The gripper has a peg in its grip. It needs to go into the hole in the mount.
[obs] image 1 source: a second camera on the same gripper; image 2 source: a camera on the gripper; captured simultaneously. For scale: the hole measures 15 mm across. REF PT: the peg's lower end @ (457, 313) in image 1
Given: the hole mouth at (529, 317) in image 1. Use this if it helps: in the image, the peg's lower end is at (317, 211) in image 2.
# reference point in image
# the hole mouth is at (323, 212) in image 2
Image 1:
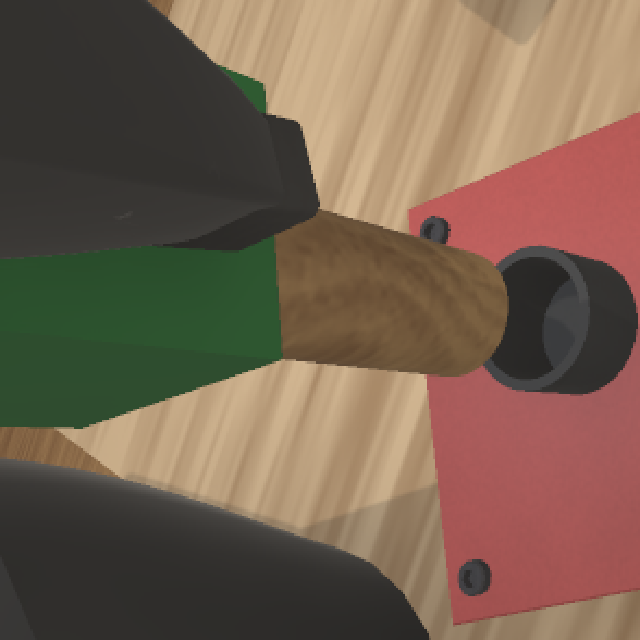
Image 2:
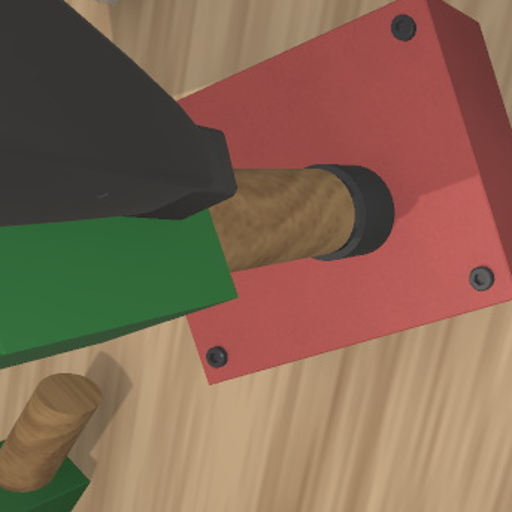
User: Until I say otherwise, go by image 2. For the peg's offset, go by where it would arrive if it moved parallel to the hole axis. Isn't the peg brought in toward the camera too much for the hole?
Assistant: Yes

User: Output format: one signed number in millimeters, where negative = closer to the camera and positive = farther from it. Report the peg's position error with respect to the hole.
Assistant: -4.3

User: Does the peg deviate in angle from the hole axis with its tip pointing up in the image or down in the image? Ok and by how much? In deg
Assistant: 1° up

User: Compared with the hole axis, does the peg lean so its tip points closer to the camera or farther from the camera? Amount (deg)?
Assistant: 2° closer

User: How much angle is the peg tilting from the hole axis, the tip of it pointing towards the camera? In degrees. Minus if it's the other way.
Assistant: +2
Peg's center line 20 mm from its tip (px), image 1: (303, 284)
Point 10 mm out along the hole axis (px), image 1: (467, 306)
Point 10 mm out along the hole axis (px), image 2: (284, 215)
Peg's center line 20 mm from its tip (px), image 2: (220, 221)
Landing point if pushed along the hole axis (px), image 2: (343, 210)
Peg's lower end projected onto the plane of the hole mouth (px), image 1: (501, 321)
